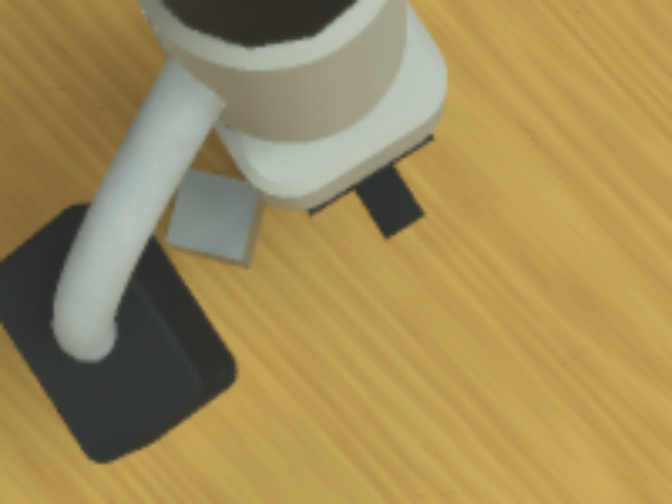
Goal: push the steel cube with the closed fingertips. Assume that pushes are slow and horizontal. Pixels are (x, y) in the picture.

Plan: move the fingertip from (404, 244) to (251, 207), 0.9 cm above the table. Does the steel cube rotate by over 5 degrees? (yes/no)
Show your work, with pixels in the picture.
In the picture, it goes mostly left.
The center of mass is at (217, 219).
The push's line passes above the center of mass.
Pushing left, above the center of mass, turns it counterclockwise.
Answer: yes
